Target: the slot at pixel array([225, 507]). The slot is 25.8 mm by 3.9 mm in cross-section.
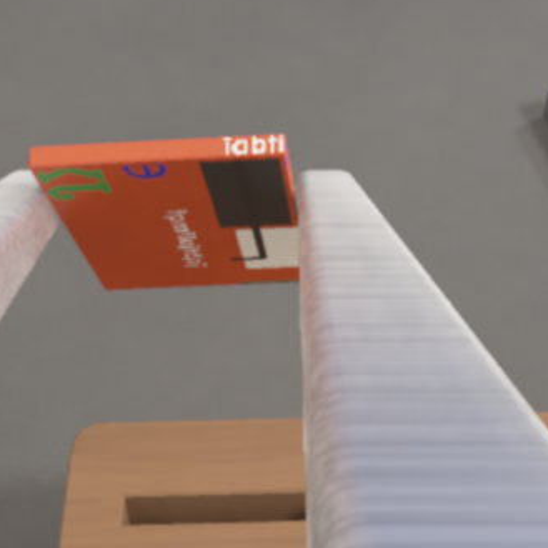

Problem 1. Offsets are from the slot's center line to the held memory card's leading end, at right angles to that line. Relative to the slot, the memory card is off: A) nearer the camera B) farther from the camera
B
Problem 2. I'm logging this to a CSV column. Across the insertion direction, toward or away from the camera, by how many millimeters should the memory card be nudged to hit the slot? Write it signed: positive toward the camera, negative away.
15
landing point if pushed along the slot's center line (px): (216, 407)
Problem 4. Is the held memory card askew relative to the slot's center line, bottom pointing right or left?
right
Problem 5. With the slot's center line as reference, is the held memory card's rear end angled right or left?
left
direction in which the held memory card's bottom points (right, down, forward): [0.08, 0.47, 0.88]
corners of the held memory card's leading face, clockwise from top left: (106, 274), (307, 265), (307, 282), (105, 291)
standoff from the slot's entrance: 27 mm
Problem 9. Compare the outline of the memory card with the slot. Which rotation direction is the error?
Clockwise
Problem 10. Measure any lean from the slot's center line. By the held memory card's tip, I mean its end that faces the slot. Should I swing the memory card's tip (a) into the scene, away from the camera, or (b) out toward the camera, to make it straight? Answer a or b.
b
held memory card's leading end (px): (206, 278)
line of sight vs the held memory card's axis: 24 degrees
